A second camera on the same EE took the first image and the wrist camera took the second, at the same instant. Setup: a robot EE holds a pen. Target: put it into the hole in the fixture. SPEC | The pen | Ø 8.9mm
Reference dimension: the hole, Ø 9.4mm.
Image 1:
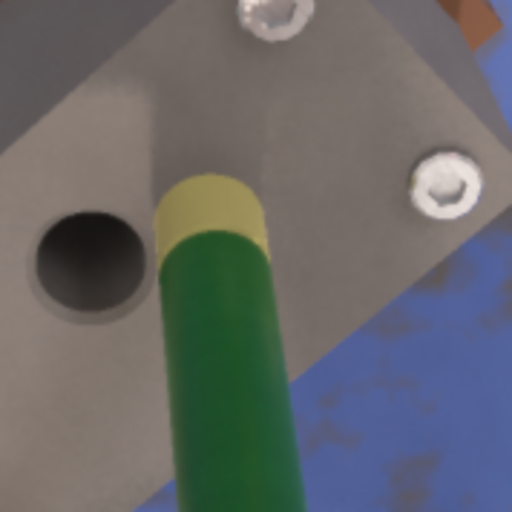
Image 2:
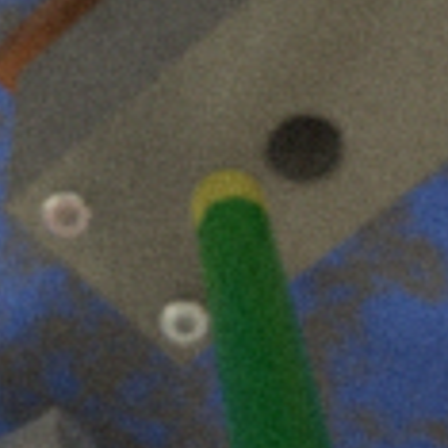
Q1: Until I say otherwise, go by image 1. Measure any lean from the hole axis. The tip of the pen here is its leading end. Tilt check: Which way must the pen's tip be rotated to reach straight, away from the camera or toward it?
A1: The tip must be rotated 8° away from the camera.
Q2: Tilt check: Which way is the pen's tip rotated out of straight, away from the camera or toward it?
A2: The tip is rotated 8° toward the camera.
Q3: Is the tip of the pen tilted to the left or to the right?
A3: The tip is tilted to the right.
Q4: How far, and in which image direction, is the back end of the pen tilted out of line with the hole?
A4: 2° to the left
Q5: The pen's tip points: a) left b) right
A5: b
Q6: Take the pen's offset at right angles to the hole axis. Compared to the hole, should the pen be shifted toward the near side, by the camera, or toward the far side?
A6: Toward the far side, 4.2 mm.
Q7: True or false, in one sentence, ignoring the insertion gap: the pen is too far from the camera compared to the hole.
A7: False, it is not too far from the camera.
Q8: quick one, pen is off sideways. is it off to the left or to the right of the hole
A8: to the right
